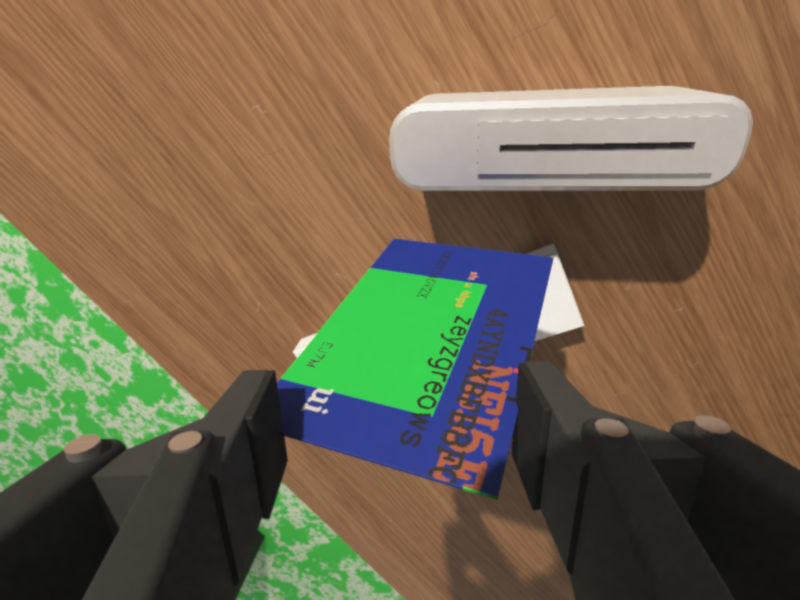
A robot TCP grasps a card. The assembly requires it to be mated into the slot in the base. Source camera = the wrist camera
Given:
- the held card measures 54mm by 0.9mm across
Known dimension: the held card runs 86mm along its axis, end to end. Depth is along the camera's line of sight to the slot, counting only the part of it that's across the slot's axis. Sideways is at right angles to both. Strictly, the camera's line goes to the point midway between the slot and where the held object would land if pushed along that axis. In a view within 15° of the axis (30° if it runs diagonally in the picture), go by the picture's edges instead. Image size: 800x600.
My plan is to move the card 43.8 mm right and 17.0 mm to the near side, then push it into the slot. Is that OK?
Not yet. Swing the card's back end 13.9 degrees right and 3.5 degrees to the near side, pivoting on its tip. Then make that move, and slide it straight in.

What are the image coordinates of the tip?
(469, 248)

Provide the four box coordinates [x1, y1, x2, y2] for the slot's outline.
[499, 141, 694, 152]

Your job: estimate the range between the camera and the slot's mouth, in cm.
15.7 cm

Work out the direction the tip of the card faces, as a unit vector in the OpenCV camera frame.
[0.36, -0.57, 0.73]

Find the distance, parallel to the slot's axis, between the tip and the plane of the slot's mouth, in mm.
6.7 mm

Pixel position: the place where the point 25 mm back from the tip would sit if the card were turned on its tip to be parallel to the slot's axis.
(466, 280)

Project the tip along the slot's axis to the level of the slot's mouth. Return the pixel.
(470, 241)

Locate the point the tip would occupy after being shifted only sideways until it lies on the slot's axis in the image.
(598, 151)

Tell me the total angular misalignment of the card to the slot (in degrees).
14.3 degrees
